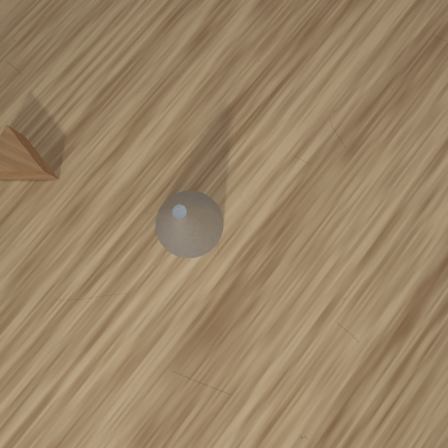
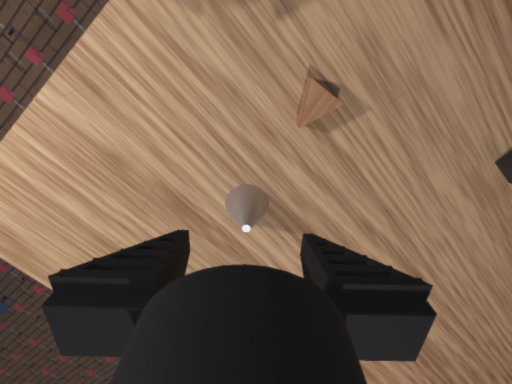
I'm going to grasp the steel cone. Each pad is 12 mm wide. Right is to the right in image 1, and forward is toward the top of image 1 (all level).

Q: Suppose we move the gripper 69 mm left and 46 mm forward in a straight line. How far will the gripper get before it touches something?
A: All the way
